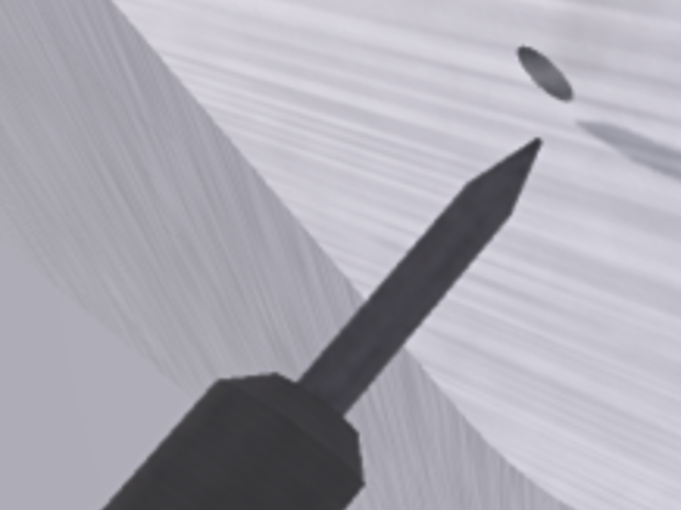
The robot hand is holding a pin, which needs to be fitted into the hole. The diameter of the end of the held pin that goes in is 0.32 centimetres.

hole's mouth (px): (545, 74)
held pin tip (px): (539, 139)
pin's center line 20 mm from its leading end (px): (310, 411)
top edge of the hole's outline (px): (518, 47)
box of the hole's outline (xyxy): [517, 46, 573, 102]
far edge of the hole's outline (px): (536, 83)
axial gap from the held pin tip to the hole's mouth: 1.9 mm
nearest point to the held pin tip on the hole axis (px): (522, 96)
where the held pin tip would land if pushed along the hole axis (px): (561, 118)
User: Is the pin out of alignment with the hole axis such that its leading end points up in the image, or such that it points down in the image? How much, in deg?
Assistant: up, 6 degrees
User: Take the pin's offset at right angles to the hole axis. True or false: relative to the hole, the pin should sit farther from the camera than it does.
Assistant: False
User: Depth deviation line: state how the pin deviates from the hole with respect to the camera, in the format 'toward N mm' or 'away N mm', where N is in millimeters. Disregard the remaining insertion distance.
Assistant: away 3.3 mm
